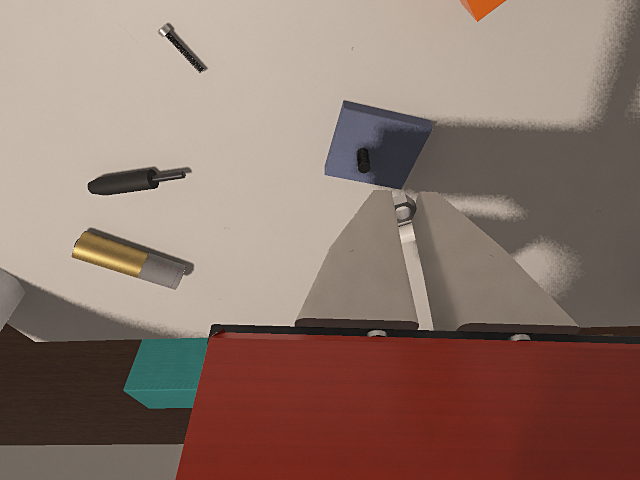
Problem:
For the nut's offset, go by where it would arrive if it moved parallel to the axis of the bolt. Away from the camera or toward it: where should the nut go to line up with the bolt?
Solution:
Away from it
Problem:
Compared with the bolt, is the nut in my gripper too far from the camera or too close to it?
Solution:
It's too close to the camera.
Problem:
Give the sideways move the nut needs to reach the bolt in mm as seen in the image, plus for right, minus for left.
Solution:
-12.3 mm
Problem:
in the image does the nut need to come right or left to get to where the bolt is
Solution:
left
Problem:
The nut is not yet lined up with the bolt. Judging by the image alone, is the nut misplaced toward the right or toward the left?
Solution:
Toward the right
